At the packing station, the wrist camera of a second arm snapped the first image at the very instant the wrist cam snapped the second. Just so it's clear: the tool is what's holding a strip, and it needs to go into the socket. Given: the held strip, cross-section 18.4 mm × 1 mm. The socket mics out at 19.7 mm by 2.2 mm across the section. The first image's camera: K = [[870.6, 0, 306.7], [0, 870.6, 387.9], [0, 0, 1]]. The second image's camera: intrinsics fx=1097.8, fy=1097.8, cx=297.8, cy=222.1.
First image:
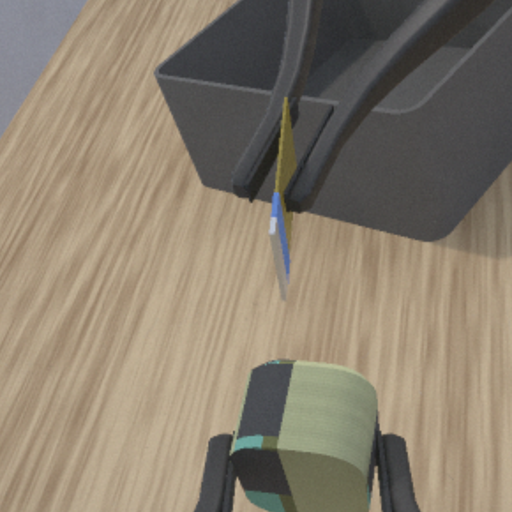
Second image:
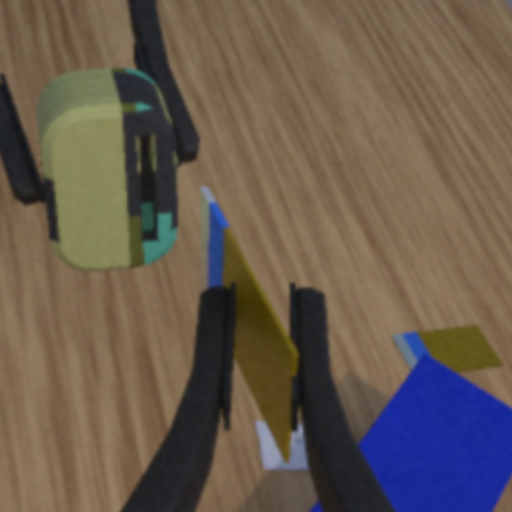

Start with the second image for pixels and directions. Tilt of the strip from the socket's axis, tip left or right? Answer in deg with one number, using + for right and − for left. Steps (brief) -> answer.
Tip at (203, 239)
30 mm back along its center line: (274, 378)
If it were straight, that would be at (246, 366)
The difference has a component of 23.8 px right
At about 8.16 px/mm, that's 23.8 / 8.16 = 2.9 mm
Its back end leans asin(2.9 / 30) = 6° that way, so its tip points left
Answer: -6

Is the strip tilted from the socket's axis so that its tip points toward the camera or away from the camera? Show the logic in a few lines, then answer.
Tip at (203, 239)
30 mm back along its center line: (274, 378)
If it were straight, that would be at (246, 366)
The difference has a component of 21.5 px away from the camera
At about 6.25 px/mm, that's 21.5 / 6.25 = 3.4 mm
Its back end leans asin(3.4 / 30) = 7° that way, so its tip points toward the camera
Answer: toward

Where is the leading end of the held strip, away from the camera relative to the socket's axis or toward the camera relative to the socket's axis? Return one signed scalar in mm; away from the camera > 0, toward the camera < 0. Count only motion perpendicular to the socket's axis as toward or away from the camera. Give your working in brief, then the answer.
The second image: tip at (203, 239), socket at (148, 191)
The first image: tip at (278, 269), socket at (285, 397)
Let g be the gap along the axis, d the offset away from the second image's camera, and s the offset to the right in the second image
s ≈ 5.9 mm
In the second image it looks 8.9 mm out along the axis: 0.49 g + 0.87 d - 0.03 s = 8.9
In the first image it looks 22.6 mm out along the axis: 0.9 g - 0.43 d + 0.01 s = 22.6
Solving: g = 23.7 mm, d = -2.9 mm
Answer: -2.9

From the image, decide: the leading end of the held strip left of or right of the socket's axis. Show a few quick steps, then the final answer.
Tip at (203, 239), socket at (148, 191)
Gap along the axis ≈ 23.5 mm
Pushed straight in, it lands at (177, 165)
Its miss has a component of 36.2 px right
Scale that way ≈ 6.18 px/mm
Offset = 36.2 / 6.18 = 5.9 mm
Answer: right

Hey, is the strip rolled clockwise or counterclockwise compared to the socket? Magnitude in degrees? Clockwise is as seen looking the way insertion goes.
0 degrees
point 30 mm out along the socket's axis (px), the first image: (313, 256)
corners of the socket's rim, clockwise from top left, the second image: (138, 137), (152, 136), (156, 241), (143, 243)
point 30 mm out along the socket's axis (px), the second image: (176, 293)
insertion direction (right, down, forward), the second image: [-0.25, -0.50, 0.83]
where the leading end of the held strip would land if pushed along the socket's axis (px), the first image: (253, 382)

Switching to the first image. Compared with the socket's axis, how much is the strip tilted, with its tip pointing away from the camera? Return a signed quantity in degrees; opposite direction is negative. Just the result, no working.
-7

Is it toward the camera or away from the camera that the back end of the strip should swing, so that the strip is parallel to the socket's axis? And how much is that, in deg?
toward, 7 degrees
